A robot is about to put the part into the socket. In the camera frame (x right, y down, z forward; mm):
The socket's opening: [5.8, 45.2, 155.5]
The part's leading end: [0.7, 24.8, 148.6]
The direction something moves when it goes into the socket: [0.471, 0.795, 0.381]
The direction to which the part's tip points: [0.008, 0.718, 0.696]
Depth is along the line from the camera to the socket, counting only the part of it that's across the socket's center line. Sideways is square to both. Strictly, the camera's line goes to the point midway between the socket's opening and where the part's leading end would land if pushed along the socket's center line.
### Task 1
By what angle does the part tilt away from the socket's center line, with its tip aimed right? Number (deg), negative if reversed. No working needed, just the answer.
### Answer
-18
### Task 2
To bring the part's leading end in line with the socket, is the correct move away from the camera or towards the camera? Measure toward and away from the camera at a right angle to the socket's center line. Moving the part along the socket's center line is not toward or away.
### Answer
towards
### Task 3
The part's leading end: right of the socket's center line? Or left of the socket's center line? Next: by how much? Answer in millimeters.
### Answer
right, 6 mm
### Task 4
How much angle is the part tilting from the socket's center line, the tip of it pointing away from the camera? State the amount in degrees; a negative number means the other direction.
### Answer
28
